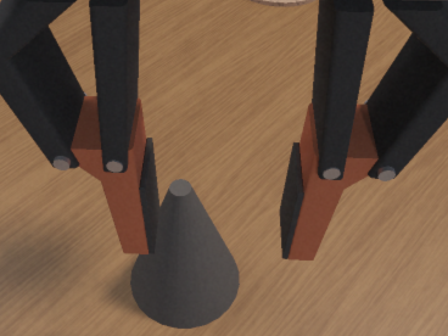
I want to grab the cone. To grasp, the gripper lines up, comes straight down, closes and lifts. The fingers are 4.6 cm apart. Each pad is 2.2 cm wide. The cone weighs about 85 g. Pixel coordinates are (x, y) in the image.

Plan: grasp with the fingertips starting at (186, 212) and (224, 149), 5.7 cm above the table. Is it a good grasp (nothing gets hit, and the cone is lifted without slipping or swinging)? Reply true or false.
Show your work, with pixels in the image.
Way in: a finger hits the cone at (189, 183).
Answer: false
